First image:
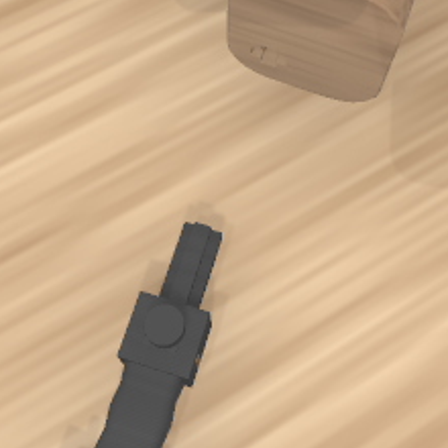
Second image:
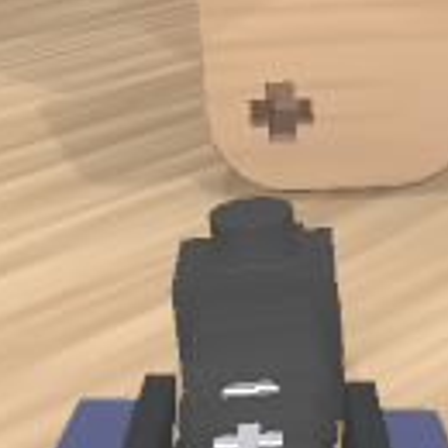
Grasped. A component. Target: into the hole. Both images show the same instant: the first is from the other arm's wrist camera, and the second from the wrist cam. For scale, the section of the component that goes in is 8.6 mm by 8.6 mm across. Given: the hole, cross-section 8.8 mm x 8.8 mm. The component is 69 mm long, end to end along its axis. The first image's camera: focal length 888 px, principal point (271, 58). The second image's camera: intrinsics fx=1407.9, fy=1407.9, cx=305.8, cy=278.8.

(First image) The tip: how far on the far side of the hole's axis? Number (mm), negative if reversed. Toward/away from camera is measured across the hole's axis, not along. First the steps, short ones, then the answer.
The first image: tip at (203, 229), hole at (268, 56)
The second image: tip at (265, 240), hole at (281, 112)
Let g be the gap along the axis, d the offset away from the first image's camera, and s the offset to the right in the first image
s ≈ 0.4 mm
In the first image it looks 40.4 mm out along the axis: 0.9 g + 0.43 d = 40.4
In the second image it looks 14.3 mm out along the axis: 0.26 g + 0.96 d - 0.11 s = 14.3
Solving: g = 43.4 mm, d = 3.2 mm
Answer: 3.2
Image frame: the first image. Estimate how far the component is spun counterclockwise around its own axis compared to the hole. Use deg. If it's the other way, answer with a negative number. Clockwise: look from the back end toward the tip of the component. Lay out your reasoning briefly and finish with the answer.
Across its tip, its midline runs from (186, 224) to (221, 234)
Matched to the hole, that would run from (186, 223) to (221, 234)
So it's rolled about 2° counterclockwise
Answer: 2
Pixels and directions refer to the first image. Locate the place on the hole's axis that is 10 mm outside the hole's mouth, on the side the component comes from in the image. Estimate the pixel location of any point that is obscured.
(254, 92)
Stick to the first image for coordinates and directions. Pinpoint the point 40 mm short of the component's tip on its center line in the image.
(140, 417)
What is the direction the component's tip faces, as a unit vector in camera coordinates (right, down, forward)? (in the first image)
[0.28, -0.85, 0.44]
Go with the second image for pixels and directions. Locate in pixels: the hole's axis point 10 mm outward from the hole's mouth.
(277, 132)
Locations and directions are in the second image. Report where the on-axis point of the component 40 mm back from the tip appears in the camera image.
(259, 400)
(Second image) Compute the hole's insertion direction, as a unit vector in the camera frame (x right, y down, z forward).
[0.03, -0.37, 0.93]
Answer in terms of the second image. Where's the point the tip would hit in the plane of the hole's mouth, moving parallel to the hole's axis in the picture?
(282, 133)
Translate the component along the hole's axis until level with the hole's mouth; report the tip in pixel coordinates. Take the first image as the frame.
(268, 62)
